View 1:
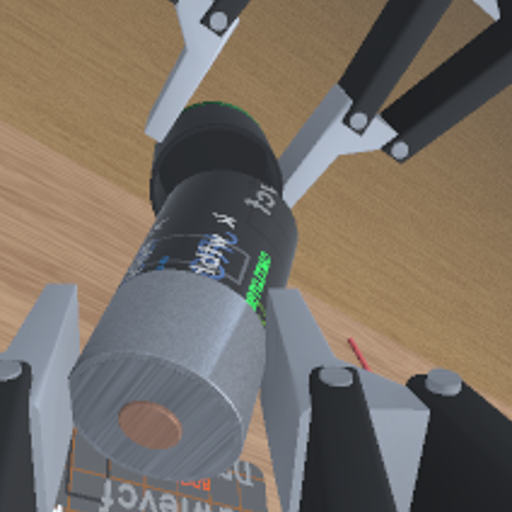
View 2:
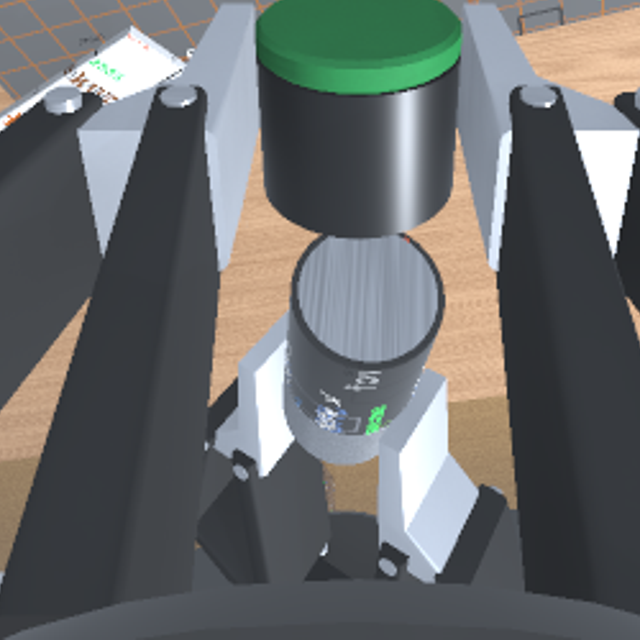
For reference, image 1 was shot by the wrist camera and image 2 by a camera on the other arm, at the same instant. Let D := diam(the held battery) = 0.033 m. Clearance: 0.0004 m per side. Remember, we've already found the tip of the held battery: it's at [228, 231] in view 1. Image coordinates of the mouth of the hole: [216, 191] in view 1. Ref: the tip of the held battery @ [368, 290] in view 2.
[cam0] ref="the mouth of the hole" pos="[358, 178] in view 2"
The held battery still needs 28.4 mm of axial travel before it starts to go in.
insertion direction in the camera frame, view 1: [-0.01, -0.43, 0.90]
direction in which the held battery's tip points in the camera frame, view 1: [0.27, -0.62, 0.74]
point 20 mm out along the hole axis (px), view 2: [358, 259]
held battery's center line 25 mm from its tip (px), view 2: [357, 340]
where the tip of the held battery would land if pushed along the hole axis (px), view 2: [369, 178]
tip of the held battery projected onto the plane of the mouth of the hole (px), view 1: [222, 195]
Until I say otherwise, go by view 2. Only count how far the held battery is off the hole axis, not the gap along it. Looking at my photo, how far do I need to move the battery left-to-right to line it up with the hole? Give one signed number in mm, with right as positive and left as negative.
-2.1 mm
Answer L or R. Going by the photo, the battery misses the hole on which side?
R
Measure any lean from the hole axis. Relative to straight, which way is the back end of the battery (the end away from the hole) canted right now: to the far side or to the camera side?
Far side
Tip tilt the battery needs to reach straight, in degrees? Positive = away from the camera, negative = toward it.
+21°
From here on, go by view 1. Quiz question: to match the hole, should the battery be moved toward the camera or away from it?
Toward it
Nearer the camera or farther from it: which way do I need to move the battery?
Nearer the camera.
